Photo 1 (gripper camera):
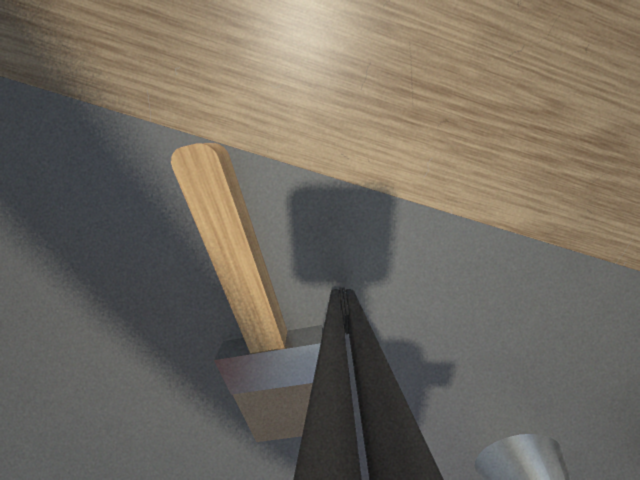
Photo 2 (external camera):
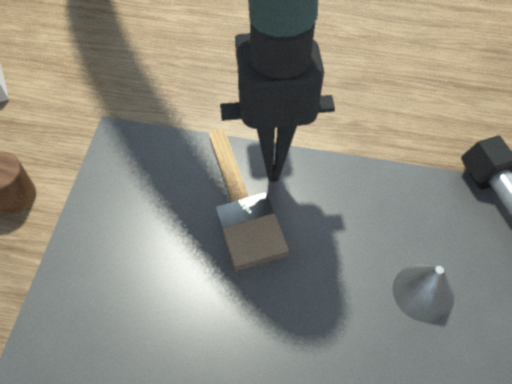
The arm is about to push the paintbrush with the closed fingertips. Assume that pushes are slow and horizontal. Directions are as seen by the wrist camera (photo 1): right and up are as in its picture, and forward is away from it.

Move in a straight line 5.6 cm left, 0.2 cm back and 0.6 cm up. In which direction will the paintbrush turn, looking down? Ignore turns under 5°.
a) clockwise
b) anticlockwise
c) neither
b

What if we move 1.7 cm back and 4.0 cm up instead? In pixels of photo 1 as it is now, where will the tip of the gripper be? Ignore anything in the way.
(345, 211)

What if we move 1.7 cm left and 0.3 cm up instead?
(306, 289)
